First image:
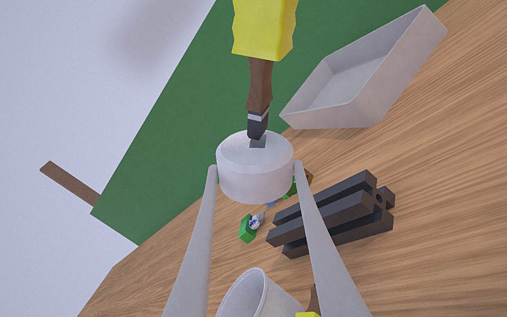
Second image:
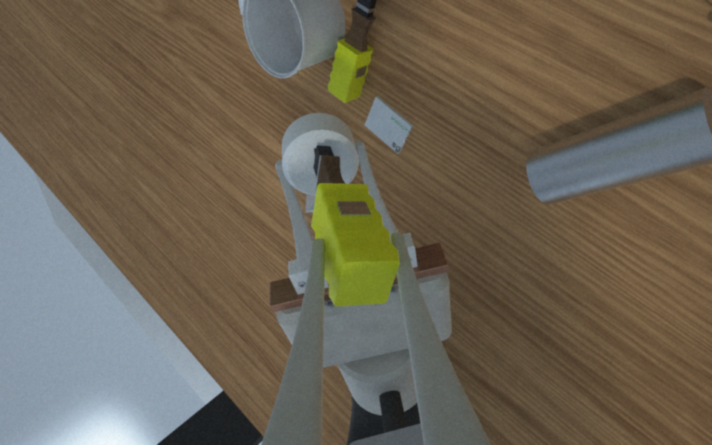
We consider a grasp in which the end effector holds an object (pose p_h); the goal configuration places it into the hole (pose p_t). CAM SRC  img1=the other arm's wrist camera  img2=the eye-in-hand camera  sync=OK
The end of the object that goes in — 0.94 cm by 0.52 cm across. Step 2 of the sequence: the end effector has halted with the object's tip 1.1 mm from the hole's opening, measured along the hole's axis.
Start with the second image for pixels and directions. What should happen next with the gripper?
Tilt the object's rear end 5.8° left, pivoting on its tip. Twist it 14.3° counterclockwise, as seen from its rear end. Shift the object 0.6 mm right and 2.8 mm away from the camera. Then slide it straight in.
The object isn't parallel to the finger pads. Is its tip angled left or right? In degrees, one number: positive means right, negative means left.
-11.1
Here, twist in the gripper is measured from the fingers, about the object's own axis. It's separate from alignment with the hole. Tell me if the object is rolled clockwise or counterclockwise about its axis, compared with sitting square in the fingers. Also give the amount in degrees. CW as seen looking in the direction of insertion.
14.4° clockwise
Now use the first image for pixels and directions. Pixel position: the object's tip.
(257, 134)
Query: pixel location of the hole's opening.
(258, 140)
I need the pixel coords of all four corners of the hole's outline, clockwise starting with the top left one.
(252, 134), (266, 134), (264, 148), (248, 147)
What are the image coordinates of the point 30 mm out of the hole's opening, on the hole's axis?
(255, 65)
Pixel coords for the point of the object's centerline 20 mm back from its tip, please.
(260, 87)
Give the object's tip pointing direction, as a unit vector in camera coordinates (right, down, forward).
[-0.06, 0.81, 0.58]
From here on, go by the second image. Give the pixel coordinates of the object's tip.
(320, 154)
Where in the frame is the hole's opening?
(323, 159)
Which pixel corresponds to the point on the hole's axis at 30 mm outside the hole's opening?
(330, 205)
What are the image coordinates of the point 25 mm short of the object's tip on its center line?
(333, 191)
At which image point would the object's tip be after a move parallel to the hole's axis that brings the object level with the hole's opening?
(320, 152)
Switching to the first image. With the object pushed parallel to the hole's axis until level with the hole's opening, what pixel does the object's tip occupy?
(257, 137)
